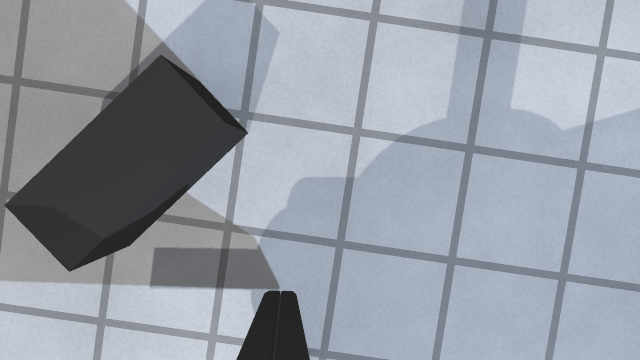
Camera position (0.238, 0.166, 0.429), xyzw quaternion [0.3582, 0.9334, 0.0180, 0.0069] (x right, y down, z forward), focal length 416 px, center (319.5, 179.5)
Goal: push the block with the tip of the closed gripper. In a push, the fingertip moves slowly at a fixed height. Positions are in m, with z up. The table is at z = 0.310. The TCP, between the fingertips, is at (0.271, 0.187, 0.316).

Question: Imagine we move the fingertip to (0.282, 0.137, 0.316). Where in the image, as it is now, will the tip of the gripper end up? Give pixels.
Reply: (126, 192)

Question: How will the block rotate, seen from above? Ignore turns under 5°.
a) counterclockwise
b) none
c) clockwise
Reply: c
